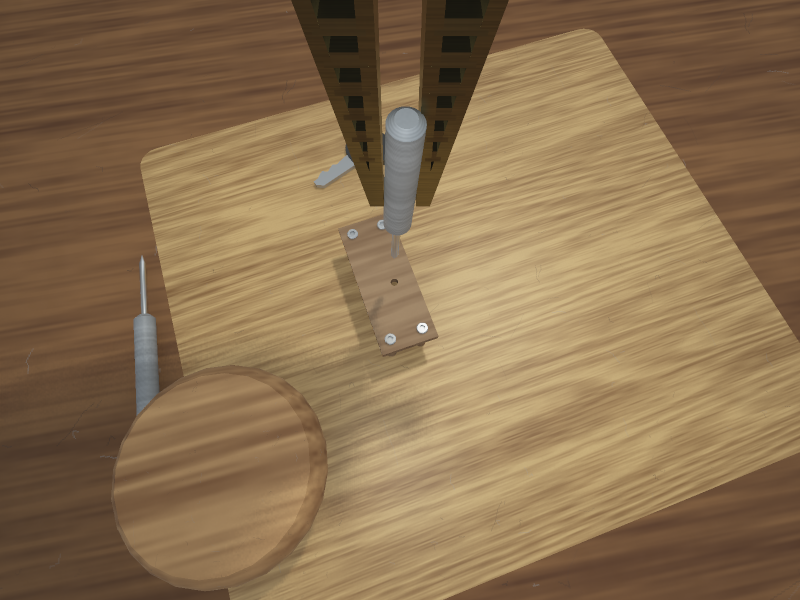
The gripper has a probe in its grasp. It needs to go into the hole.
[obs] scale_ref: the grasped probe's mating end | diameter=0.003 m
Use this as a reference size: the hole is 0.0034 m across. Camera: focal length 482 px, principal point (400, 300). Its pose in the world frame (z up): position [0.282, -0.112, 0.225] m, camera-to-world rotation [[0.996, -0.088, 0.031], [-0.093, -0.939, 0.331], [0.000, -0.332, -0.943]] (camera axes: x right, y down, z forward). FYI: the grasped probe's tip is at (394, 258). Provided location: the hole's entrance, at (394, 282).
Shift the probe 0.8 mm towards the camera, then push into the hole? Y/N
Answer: No. Swing the probe's top 2 degrees left and 4 degrees away from the camera, pivoting on its tip. Then make that move, and push it straight in.

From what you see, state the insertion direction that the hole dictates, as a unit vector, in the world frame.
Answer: [0.00, 0.00, -1.00]

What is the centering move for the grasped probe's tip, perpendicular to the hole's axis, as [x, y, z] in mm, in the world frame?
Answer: [-0.3, -0.8, 0.0]

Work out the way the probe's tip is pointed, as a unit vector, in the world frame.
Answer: [-0.04, 0.07, -1.00]

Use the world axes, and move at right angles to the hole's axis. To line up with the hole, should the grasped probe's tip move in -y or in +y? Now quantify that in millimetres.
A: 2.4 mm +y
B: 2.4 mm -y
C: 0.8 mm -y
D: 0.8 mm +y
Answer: C

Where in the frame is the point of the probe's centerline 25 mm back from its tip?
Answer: (396, 233)

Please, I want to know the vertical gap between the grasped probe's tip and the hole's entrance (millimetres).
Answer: 24.3

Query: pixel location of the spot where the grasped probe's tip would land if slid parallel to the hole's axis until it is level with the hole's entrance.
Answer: (394, 280)

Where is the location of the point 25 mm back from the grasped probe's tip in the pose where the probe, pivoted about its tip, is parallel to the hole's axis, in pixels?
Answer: (393, 229)

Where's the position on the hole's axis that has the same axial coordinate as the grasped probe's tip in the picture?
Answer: (393, 260)

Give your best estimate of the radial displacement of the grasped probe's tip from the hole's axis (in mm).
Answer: 0.9
